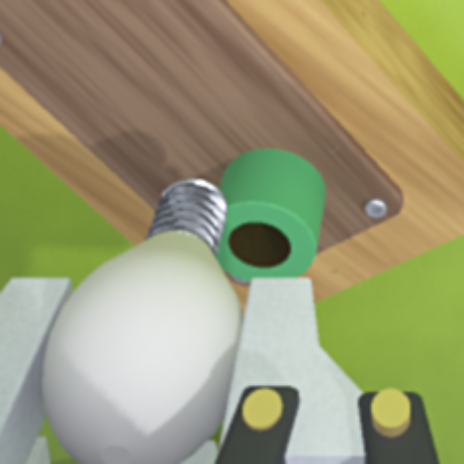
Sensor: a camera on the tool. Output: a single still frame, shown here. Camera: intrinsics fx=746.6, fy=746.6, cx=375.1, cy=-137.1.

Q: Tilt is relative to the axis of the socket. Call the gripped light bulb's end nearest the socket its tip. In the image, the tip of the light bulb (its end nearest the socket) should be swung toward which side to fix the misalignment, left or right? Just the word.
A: right

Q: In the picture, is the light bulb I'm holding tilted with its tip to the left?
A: Yes

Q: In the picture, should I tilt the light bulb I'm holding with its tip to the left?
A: No

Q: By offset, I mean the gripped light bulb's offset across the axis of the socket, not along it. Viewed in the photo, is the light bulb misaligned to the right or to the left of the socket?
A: Left

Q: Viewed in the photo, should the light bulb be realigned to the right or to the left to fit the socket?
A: Right

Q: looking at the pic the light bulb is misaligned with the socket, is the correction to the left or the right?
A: to the right

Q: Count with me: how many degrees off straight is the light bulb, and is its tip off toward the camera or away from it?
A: 6 degrees, away from the camera.

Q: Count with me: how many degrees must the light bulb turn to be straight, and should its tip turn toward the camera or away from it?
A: 6 degrees, toward the camera.

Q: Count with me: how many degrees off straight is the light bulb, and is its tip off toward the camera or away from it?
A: 6 degrees, away from the camera.

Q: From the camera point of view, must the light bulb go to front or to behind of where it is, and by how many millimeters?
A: To behind, 18.5 mm

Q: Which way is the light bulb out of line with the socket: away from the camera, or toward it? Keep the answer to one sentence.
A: It is out of line toward the camera.
